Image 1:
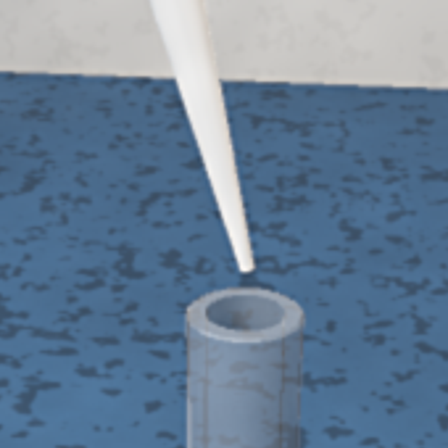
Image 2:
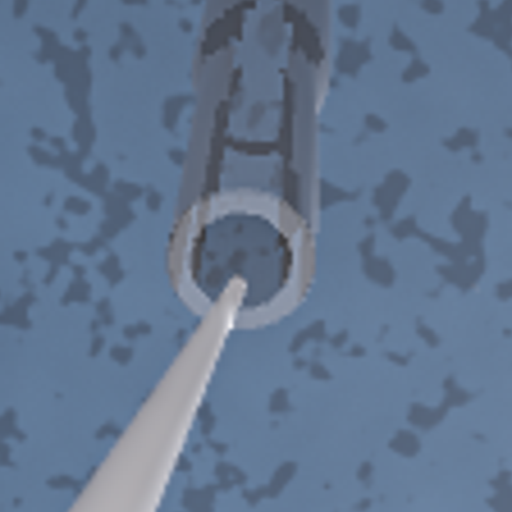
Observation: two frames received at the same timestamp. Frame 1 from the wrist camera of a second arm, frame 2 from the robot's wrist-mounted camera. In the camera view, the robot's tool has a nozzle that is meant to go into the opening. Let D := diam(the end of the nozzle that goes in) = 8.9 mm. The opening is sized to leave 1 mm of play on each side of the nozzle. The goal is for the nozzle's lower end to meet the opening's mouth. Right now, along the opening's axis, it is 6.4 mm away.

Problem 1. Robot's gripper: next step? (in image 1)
Tilt the nozzle's back end 15° right and 10° toward the camera, pivoting on its leading end. Then guide it straight in.
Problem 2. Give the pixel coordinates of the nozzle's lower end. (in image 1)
(247, 269)
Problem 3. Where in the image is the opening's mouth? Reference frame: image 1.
(245, 312)
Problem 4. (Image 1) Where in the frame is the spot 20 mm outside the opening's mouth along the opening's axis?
(248, 173)
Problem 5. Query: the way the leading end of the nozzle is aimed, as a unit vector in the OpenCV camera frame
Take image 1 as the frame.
[0.25, 0.91, 0.33]
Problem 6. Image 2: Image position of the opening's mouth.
(240, 261)
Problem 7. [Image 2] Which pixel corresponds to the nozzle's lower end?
(238, 284)
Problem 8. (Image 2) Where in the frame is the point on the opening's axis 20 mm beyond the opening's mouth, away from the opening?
(232, 342)
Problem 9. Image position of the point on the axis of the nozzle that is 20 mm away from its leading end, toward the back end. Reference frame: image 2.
(176, 398)
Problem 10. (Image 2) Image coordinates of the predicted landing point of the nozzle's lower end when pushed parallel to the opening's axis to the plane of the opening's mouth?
(240, 260)
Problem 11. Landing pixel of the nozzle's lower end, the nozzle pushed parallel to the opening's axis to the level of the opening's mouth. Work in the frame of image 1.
(246, 312)
